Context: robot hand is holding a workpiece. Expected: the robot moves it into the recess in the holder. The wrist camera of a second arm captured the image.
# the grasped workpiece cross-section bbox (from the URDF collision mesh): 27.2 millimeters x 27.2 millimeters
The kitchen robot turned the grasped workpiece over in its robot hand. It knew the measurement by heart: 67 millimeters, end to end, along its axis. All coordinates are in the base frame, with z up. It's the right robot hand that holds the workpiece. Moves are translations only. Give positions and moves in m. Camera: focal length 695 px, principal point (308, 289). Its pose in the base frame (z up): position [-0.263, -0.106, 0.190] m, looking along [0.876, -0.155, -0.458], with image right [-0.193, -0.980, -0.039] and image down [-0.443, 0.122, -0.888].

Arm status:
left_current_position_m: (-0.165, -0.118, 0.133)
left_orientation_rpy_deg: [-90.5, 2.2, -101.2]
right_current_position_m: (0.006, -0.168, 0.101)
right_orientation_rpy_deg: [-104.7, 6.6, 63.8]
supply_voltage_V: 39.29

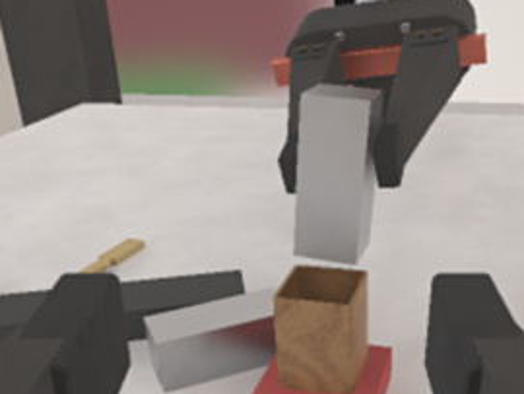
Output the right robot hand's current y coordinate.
-0.168
